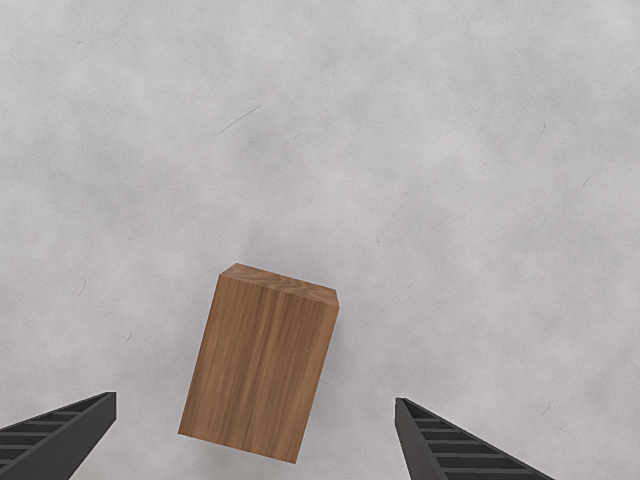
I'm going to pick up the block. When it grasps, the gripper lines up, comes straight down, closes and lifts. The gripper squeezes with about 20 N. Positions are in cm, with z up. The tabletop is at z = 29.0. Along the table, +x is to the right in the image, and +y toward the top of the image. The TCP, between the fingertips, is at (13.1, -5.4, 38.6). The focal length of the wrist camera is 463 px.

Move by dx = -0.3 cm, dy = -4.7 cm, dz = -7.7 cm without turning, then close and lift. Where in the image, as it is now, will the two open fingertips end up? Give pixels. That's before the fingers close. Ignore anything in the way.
(179, 431) and (361, 435)

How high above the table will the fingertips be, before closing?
1.9 cm

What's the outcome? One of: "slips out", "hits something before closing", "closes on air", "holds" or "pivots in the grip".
slips out

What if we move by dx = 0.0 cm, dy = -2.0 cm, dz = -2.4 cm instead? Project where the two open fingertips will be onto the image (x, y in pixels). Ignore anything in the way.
(145, 428) and (383, 433)

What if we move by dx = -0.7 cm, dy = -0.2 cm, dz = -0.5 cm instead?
(100, 404) and (370, 409)
